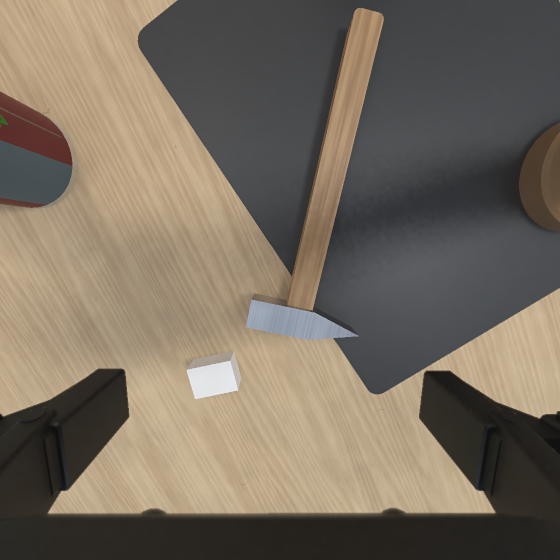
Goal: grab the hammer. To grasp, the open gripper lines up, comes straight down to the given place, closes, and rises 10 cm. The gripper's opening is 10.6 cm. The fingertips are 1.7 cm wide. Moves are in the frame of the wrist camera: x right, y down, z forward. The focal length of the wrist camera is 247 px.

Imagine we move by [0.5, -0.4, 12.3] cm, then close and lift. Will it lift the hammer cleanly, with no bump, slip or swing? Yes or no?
No

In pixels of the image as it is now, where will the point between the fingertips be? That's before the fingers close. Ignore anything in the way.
[283, 323]

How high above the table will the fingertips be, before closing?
0.8 cm

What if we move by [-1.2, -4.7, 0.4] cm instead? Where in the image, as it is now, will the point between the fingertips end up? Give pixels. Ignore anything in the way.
[244, 264]

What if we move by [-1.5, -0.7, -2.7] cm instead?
[214, 418]

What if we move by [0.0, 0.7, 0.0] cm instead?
[276, 412]

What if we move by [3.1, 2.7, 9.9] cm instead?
[318, 369]
